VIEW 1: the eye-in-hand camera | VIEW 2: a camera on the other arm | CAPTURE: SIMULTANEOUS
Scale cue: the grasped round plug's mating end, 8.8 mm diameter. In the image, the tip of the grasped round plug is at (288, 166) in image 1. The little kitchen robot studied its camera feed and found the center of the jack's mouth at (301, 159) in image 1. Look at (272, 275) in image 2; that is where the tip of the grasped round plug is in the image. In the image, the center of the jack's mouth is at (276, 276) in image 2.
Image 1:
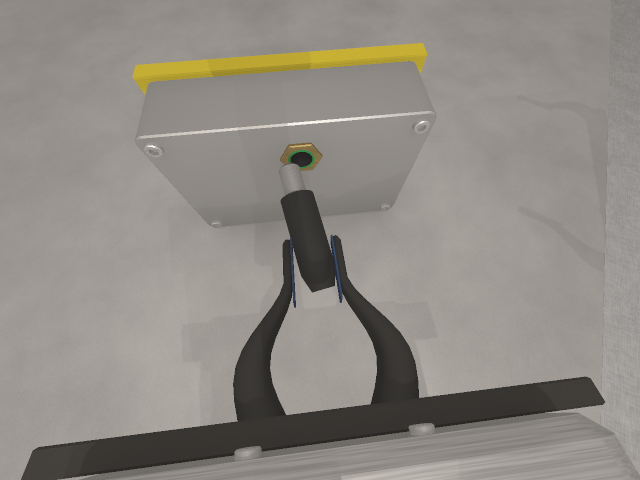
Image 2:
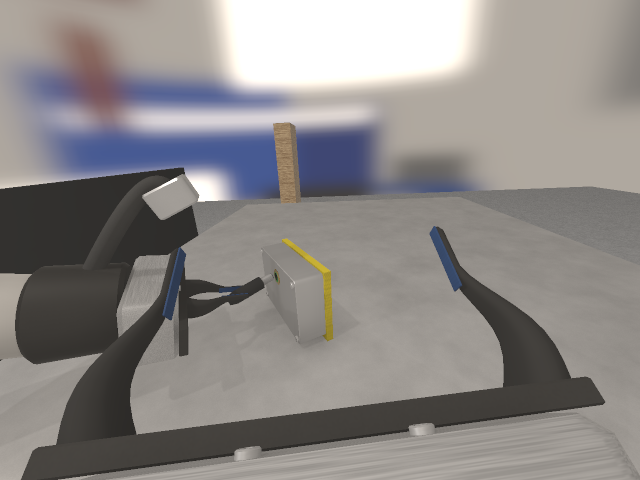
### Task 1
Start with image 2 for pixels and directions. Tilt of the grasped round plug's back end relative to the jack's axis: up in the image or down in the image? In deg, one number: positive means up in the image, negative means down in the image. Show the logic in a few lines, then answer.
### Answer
Tip at (272, 275)
50 mm back along its center line: (230, 300)
If it were straight, that would be at (225, 288)
The difference has a component of 12.9 px down in the image
At about 0.99 px/mm, that's 12.9 / 0.99 = 13.0 mm
Its back end leans asin(13.0 / 50) = 15° that way, so its tip points up in the image
So: -15
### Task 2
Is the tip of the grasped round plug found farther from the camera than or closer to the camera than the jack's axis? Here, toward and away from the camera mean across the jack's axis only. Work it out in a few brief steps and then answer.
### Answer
Image 2: tip at (272, 275), jack at (276, 276)
Image 1: tip at (288, 166), jack at (301, 159)
Let g be the gap along the axis, d the offset away from image 2's camera, and s the offset downward in image 2
s ≈ -2.2 mm
In image 2 it looks 3.9 mm out along the axis: 0.97 g + 0.24 d = 3.9
In image 1 it looks -5.8 mm across the axis (right is positive): -0.89 d + 0.46 s = -5.8
Solving: g = 2.7 mm, d = 5.4 mm
So: Farther
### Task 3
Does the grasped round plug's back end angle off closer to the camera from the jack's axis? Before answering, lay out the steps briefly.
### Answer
If it were straight, the grasped round plug would be seen about 77° from end-on
It's seen about 74° from end-on
Its back end leans 77 - 74 = 3° closer to the camera, so its tip points farther from the camera
So: Yes
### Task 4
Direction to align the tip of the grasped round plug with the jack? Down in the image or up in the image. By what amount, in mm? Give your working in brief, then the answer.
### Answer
Tip at (272, 275), jack at (276, 276)
Gap along the axis ≈ 2.7 mm
Pushed straight in, it lands at (274, 275)
Its miss has a component of 2.0 px up in the image
Scale that way ≈ 0.91 px/mm
Offset = 2.0 / 0.91 = 2.2 mm
So: 2.2 mm down
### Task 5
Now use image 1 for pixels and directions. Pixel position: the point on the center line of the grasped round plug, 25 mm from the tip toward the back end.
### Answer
(304, 223)
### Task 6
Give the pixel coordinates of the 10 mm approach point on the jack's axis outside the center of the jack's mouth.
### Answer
(303, 179)
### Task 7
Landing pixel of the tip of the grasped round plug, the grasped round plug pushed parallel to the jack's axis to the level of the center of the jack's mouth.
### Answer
(287, 161)
